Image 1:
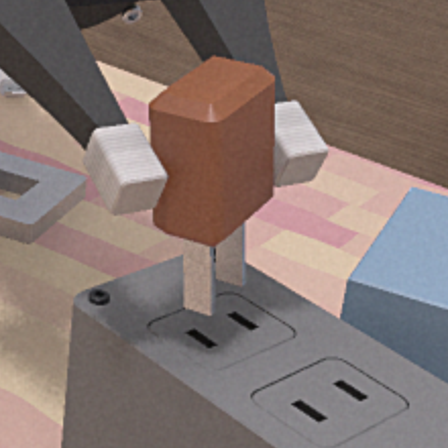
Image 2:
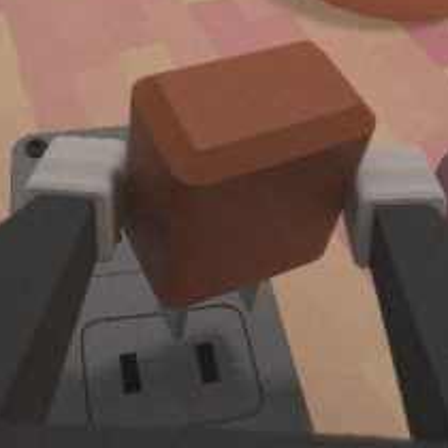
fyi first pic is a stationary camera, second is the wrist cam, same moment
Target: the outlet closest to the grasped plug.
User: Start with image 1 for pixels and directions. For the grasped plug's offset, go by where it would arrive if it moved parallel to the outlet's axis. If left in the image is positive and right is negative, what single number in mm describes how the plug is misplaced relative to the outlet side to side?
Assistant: +2 mm

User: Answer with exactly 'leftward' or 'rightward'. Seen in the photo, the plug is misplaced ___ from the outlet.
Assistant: leftward

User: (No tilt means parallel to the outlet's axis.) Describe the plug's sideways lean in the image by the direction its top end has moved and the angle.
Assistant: Left, 7°

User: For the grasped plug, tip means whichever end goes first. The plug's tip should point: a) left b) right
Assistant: a

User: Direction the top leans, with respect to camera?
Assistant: Toward the camera.

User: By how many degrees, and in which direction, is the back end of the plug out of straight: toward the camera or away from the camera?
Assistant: 3°, toward the camera

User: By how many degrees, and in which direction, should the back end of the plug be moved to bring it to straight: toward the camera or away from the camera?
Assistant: 3°, away from the camera

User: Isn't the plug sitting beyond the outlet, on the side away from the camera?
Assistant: No

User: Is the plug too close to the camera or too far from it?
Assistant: Too close

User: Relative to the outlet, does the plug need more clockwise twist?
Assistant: Yes.

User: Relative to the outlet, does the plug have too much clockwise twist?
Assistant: No.

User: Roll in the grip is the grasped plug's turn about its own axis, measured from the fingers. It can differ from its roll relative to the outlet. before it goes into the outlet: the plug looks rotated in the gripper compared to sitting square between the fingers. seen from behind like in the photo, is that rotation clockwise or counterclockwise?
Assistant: counterclockwise
